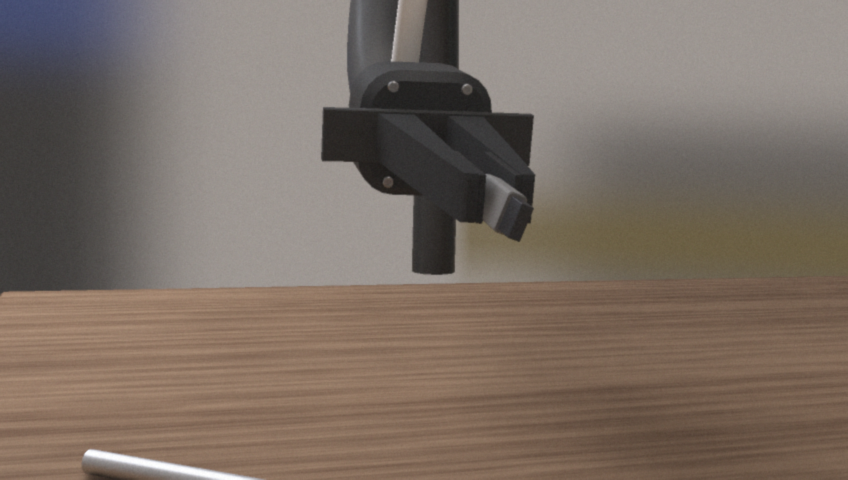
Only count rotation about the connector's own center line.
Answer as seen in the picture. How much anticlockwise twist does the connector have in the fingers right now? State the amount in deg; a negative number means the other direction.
-19

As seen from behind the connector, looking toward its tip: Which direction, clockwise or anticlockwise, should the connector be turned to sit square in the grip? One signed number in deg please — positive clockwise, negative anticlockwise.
19

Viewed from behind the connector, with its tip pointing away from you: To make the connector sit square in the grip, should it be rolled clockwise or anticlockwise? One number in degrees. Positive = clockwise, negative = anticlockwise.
19

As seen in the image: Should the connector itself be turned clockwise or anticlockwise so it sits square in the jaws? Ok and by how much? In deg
19 degrees anticlockwise
